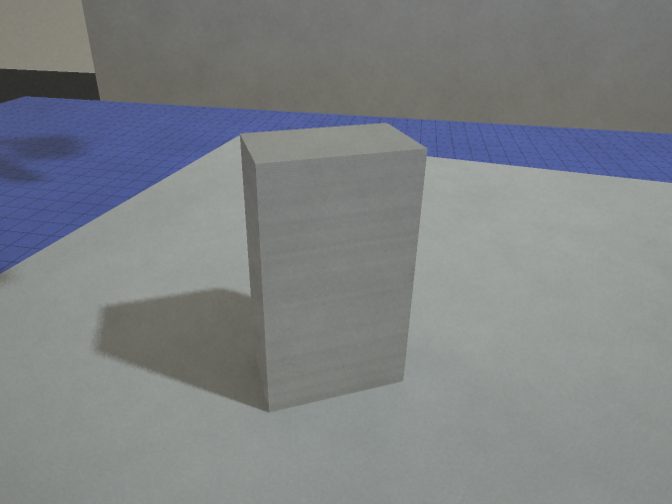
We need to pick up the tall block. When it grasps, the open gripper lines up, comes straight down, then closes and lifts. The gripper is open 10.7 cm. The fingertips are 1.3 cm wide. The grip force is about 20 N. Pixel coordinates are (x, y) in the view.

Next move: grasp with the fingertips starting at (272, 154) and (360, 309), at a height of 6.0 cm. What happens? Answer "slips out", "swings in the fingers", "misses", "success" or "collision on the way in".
success
